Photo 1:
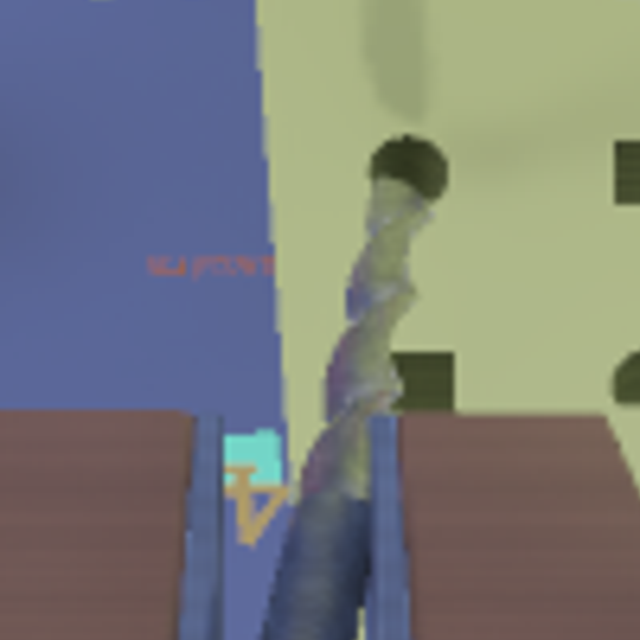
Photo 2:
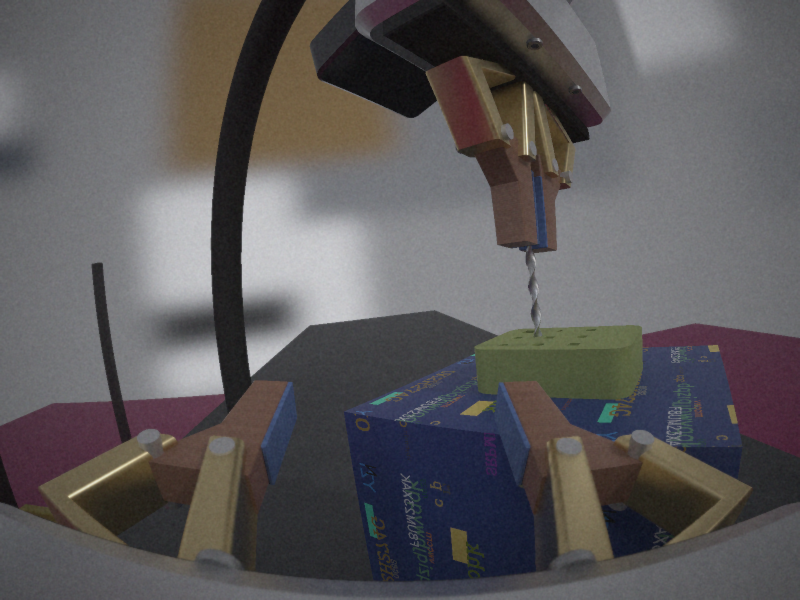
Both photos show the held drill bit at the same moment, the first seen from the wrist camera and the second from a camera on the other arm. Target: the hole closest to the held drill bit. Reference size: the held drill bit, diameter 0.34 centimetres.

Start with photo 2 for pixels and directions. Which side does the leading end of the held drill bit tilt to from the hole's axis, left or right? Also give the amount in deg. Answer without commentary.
0°
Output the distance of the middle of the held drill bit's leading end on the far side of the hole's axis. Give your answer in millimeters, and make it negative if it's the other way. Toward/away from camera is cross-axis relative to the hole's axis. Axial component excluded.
0
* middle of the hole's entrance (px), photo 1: (408, 172)
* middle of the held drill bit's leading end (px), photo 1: (403, 199)
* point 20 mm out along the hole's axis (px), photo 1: (367, 367)
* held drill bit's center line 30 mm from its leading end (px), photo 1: (331, 534)
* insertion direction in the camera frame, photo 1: [0.13, -0.33, 0.94]
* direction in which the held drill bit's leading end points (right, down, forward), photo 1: [0.13, -0.33, 0.94]
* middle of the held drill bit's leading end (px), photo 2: (537, 336)
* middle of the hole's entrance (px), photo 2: (537, 344)
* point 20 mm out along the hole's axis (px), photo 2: (532, 282)
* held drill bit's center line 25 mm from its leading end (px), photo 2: (530, 258)
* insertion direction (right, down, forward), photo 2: [0.11, 0.99, 0.06]
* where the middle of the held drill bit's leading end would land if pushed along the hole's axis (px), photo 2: (538, 344)
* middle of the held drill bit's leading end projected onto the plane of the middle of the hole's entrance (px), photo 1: (408, 176)
